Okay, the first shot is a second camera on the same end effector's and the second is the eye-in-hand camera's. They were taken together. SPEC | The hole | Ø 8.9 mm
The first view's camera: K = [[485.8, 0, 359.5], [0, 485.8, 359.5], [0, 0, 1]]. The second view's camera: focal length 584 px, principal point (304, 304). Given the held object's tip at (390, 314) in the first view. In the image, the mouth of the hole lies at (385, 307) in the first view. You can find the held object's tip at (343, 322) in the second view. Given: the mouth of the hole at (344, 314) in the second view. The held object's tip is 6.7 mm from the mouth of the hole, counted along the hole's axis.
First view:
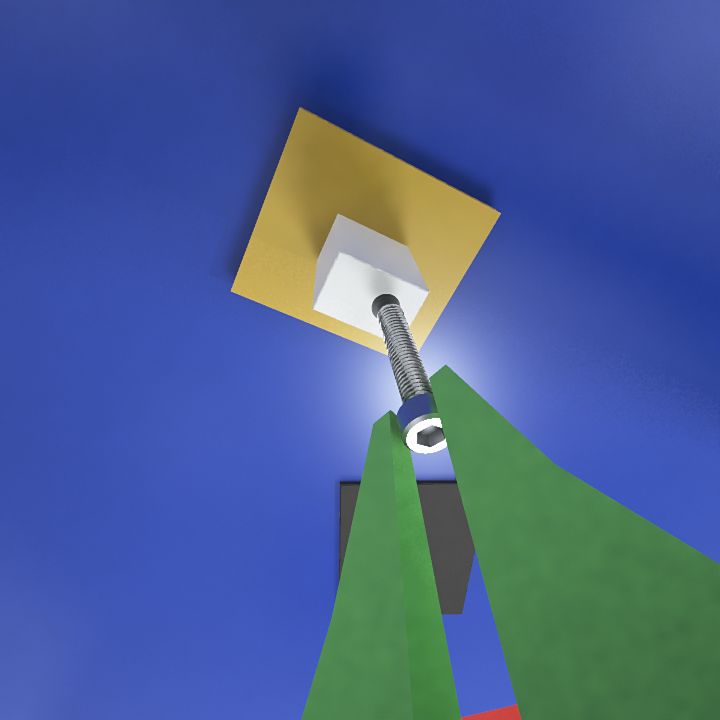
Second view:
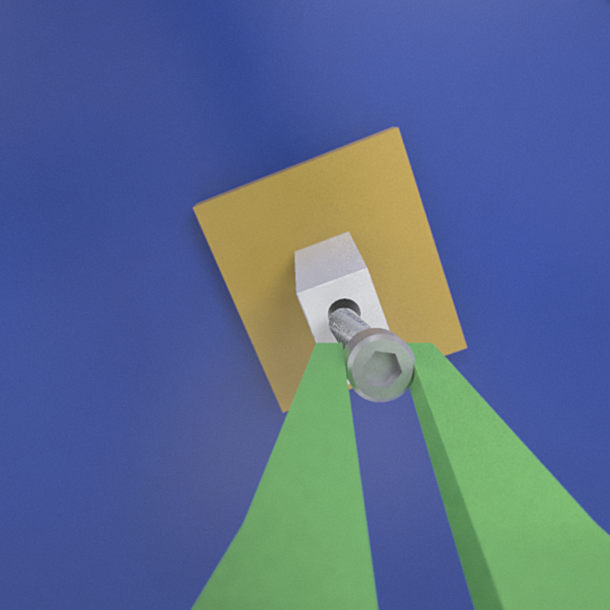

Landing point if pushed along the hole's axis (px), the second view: (341, 314)
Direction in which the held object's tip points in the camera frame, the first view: [-0.13, -0.61, 0.78]
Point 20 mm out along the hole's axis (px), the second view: (351, 341)
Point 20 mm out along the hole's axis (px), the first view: (392, 336)
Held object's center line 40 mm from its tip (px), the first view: (421, 408)
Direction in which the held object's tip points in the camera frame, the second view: [-0.08, -0.14, 0.99]
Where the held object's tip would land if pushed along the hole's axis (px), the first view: (387, 305)
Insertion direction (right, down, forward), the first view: [-0.05, -0.48, 0.88]
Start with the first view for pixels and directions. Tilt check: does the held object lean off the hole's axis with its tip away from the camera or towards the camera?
Towards
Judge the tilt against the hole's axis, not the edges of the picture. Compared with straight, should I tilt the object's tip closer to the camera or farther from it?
Farther from the camera.
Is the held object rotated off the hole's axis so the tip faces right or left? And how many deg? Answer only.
Left, 2°
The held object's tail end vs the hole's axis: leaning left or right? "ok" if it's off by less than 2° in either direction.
Right
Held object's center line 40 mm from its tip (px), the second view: (373, 358)
